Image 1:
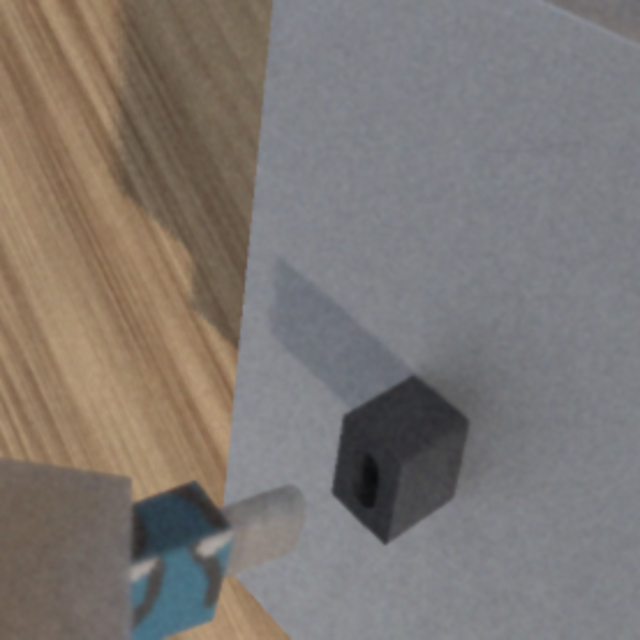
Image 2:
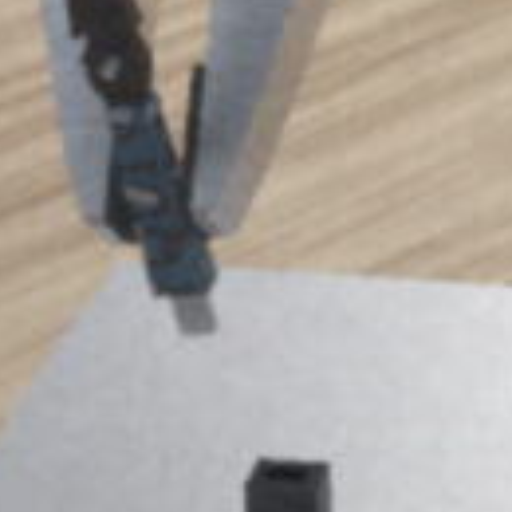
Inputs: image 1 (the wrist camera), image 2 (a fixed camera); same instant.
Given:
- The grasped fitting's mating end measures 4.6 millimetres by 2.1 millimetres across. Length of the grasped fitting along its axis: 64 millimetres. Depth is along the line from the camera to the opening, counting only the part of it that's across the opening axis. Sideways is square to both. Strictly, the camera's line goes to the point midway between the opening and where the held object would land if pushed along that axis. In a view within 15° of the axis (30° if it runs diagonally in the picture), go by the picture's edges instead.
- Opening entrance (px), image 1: (365,479)
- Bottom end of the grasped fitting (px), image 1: (291,518)
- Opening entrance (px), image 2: (287,474)
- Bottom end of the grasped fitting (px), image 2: (199,330)
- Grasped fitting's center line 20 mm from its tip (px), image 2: (156,188)
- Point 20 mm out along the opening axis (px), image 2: (278,326)
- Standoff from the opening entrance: 14.5 mm
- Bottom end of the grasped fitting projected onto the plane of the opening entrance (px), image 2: (206,436)
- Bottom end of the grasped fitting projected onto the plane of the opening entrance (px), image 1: (452,417)

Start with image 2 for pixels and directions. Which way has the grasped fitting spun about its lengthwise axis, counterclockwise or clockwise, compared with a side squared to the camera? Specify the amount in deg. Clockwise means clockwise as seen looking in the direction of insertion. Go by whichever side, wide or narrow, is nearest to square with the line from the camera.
Can't tell exactly from this view: somewhere between 40 deg clockwise and 2 deg counterclockwise. I'd look again from closer, or from another side.

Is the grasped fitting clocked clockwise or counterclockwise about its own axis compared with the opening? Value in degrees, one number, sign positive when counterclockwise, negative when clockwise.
0

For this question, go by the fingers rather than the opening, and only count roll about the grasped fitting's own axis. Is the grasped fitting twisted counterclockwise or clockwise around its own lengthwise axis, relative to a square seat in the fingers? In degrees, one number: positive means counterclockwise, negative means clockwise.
-1

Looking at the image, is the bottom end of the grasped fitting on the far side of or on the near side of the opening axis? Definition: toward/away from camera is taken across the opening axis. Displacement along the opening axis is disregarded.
Far side

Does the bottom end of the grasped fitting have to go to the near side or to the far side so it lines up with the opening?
Near side

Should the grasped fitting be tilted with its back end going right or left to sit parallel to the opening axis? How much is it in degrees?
Right, 10 deg

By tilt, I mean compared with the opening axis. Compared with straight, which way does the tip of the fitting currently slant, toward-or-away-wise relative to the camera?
Away from the camera

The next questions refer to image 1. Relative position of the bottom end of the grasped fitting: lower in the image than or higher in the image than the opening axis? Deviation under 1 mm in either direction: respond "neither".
neither
